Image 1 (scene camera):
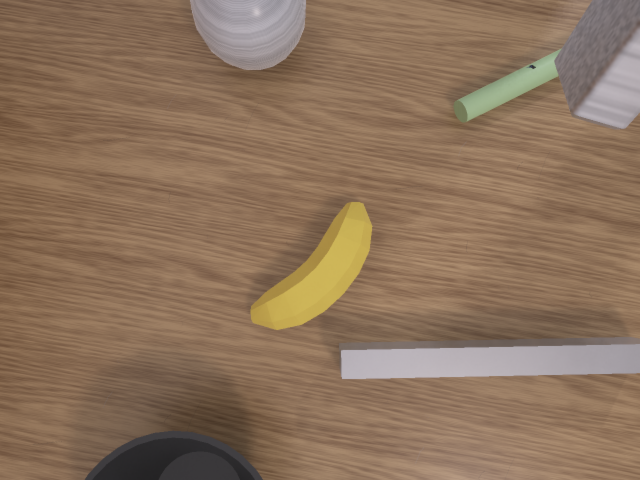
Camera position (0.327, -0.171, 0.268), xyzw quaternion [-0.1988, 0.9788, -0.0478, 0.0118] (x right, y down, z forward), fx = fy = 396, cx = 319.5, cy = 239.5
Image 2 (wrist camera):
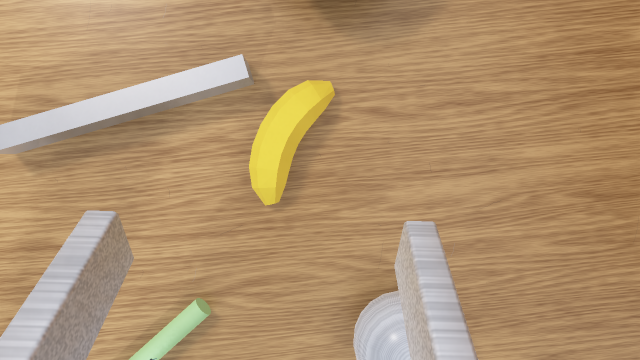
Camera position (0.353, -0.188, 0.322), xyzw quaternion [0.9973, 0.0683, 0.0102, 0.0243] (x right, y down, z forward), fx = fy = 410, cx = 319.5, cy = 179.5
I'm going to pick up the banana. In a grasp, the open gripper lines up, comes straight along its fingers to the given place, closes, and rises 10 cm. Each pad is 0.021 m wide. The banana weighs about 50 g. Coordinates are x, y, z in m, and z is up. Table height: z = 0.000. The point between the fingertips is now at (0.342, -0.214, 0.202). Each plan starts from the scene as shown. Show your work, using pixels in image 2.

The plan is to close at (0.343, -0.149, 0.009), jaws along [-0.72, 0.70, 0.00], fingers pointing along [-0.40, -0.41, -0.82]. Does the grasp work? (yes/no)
Open fingertips: (275, 63) and (340, 147)
Their height above the table: 0.009 m
Way in: clear.
The fingers overlap it by 0.017 m from their tips.
Width at the pads: 0.030 m
Once gripped, the pads press on it about 10° from head-on.
Weight: about 50 g
Center of mass: (284, 136)
The pads can hold that.
Answer: yes

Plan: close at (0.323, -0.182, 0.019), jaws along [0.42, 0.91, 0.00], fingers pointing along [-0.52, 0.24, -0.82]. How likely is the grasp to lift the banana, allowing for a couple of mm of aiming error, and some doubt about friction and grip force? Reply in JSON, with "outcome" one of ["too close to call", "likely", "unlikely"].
Open fingertips: (244, 190) and (303, 99)
Their height above the table: 0.019 m
Way in: a finger hits the banana at (315, 104).
Answer: {"outcome": "unlikely"}
